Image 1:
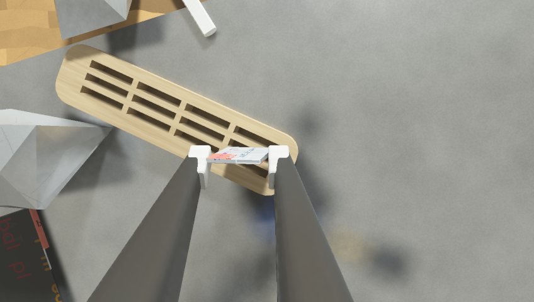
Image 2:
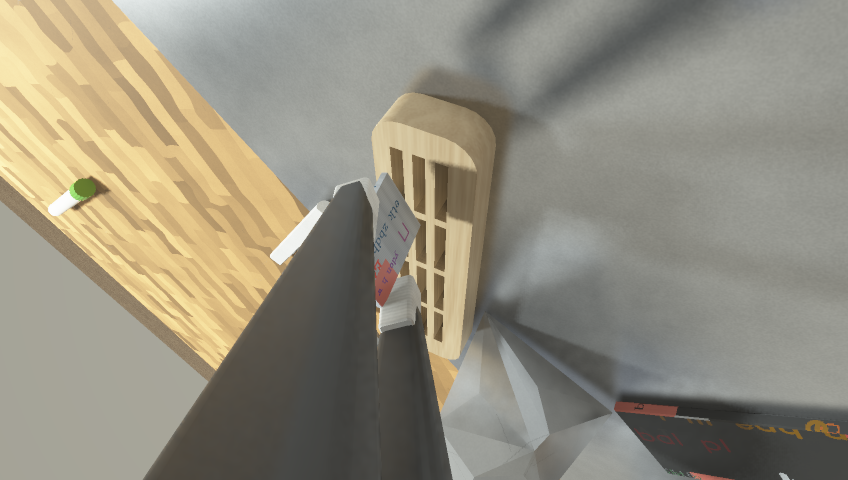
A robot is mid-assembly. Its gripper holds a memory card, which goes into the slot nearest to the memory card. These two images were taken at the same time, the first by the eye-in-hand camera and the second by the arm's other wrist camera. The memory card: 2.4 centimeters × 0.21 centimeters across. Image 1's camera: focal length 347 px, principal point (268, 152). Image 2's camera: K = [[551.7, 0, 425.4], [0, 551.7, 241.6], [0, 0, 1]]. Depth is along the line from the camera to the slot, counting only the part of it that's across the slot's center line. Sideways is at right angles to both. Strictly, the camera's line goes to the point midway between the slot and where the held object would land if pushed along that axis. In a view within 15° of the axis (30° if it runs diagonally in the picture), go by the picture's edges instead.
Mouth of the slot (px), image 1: (250, 151)
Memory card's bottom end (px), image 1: (250, 149)
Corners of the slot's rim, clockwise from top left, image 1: (230, 138), (274, 158), (271, 165), (227, 145)
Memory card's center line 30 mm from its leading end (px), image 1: (233, 160)
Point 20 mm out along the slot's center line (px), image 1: (244, 155)
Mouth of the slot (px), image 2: (419, 186)
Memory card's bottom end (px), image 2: (402, 199)
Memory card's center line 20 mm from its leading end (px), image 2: (377, 250)
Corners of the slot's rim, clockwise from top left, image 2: (411, 154), (424, 158), (425, 215), (414, 210)
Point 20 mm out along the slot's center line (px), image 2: (388, 231)
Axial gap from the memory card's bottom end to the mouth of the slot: 7 mm
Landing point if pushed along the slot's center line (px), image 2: (413, 183)
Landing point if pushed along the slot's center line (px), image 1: (252, 148)

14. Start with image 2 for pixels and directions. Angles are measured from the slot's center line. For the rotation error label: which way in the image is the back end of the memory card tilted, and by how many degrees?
Right, 7°

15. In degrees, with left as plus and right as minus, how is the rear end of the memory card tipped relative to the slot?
-7°

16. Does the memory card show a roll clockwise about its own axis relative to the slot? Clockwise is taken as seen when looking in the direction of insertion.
No

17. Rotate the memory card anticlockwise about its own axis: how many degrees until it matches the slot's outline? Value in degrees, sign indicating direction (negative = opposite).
-24
